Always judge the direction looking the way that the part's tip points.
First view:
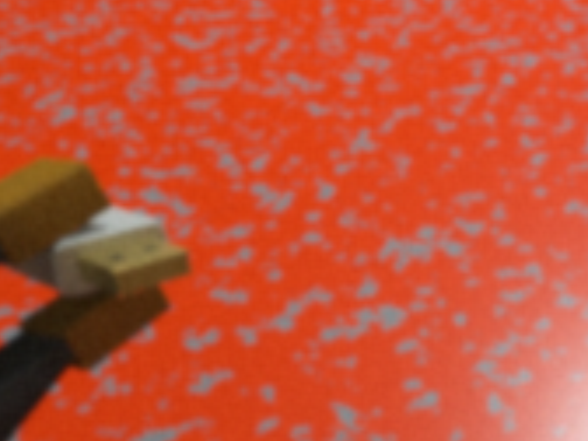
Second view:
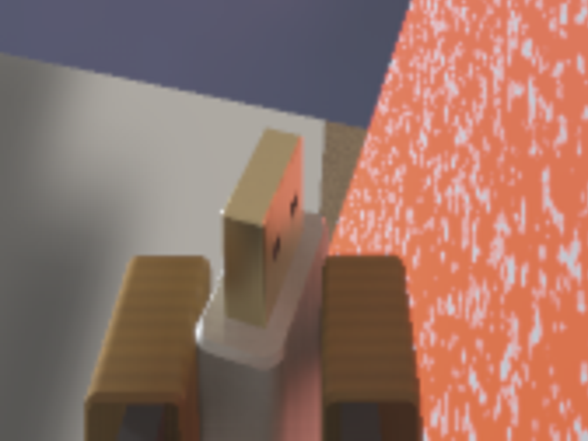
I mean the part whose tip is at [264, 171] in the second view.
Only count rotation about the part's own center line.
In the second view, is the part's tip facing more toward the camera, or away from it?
toward
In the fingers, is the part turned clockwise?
no
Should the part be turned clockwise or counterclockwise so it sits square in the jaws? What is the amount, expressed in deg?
17° clockwise
